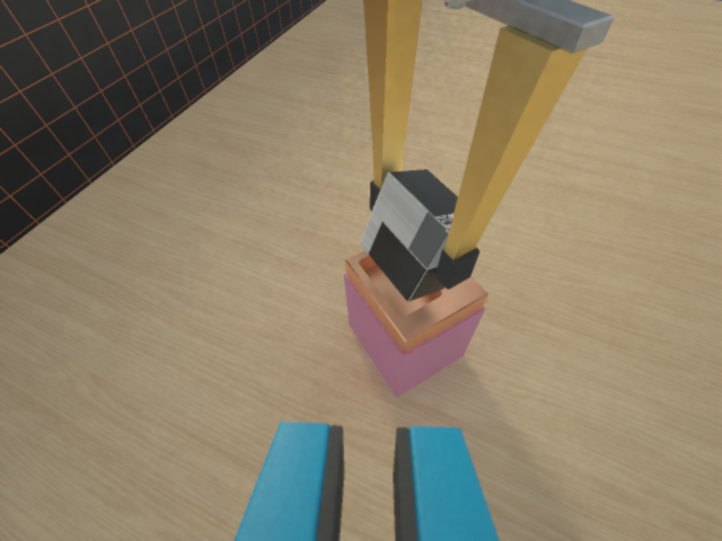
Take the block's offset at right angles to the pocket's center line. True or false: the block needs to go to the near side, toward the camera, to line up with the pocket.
False
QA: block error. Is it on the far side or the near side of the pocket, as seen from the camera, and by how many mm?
Near side, 7.6 mm
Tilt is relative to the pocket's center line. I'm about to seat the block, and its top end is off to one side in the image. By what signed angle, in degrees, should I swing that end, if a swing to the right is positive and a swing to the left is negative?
-17°
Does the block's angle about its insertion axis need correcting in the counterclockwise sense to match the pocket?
No.
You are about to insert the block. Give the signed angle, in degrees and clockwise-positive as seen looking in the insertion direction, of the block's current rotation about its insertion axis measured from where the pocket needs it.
-2°
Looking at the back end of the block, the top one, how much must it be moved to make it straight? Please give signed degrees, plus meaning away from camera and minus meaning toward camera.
-13°
